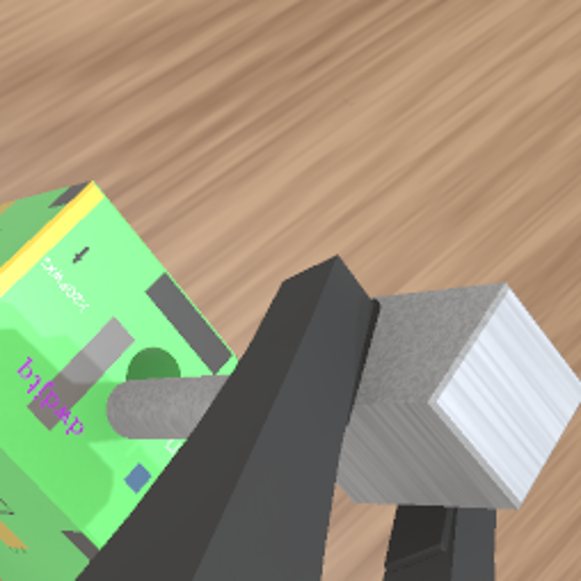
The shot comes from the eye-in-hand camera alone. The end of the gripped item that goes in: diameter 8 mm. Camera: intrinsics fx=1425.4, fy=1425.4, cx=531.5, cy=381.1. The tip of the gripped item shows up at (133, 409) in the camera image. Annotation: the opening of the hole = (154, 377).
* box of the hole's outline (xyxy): [126, 347, 180, 408]
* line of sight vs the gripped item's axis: 30°
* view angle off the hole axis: 31°
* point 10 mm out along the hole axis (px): (193, 375)
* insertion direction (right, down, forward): [-0.72, 0.03, 0.69]
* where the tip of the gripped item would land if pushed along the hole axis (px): (122, 409)
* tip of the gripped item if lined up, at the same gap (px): (164, 377)
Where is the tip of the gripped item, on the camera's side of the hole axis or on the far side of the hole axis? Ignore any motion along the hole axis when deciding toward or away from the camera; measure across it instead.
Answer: camera's side
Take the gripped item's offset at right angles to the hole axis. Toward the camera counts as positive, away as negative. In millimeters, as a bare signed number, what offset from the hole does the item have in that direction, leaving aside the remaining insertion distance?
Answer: 5.1
